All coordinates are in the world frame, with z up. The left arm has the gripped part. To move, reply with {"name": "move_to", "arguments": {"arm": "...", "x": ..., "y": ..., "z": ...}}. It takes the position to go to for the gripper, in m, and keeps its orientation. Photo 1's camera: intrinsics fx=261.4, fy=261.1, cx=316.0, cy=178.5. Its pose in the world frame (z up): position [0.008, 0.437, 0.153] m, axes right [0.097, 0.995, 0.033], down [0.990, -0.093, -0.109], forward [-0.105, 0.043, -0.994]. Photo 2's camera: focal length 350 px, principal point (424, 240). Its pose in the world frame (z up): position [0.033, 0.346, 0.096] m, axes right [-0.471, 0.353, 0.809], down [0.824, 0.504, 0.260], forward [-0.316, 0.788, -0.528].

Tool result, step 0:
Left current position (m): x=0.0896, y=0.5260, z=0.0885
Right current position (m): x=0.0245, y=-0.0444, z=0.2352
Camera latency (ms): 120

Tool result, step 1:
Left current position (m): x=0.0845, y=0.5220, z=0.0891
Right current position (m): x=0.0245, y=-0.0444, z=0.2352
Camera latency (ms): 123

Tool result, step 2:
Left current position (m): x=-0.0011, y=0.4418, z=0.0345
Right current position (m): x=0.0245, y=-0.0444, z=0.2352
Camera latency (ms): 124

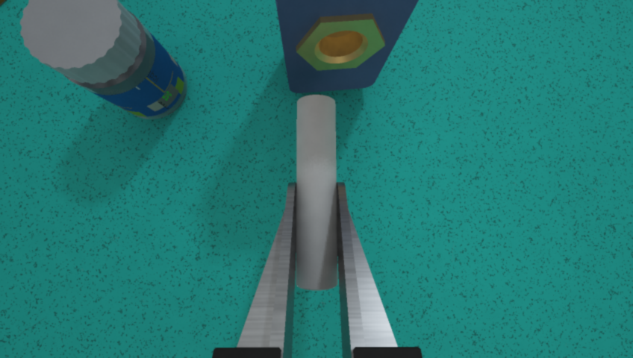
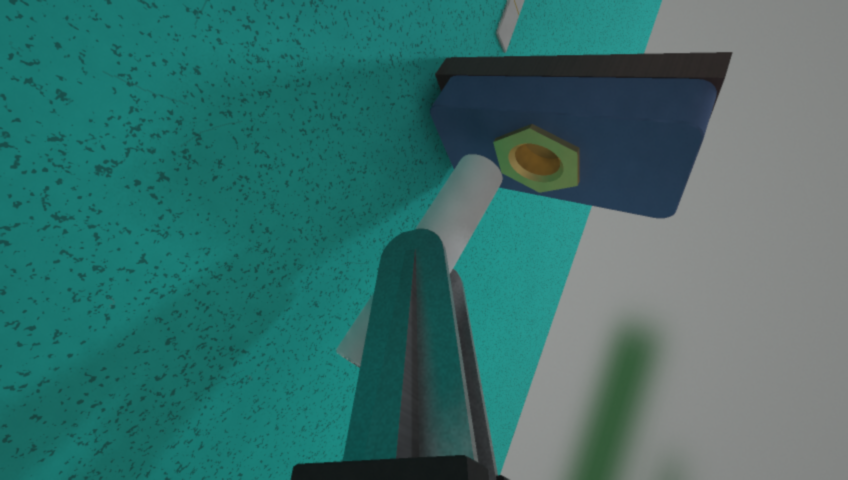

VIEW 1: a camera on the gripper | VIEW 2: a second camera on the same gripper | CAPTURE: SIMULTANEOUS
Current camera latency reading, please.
124 ms
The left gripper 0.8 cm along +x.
{"name": "move_to", "arguments": {"arm": "left", "x": 0.0069, "y": 0.4418, "z": 0.0345}}
